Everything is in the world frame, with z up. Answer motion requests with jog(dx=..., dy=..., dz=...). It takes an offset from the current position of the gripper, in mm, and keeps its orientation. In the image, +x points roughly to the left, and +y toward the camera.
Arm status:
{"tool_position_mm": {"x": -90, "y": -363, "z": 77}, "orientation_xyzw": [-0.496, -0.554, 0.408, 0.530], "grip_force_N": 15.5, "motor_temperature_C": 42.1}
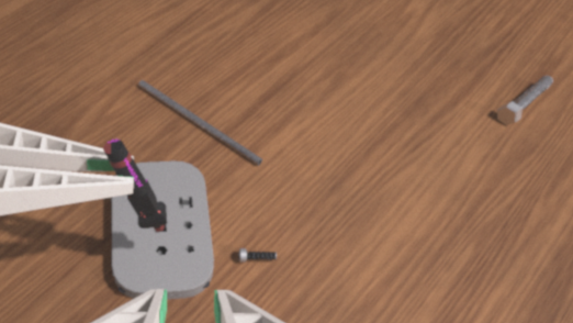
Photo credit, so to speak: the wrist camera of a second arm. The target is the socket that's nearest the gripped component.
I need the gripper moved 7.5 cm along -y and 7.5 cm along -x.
jog(dx=-75, dy=-75, dz=0)
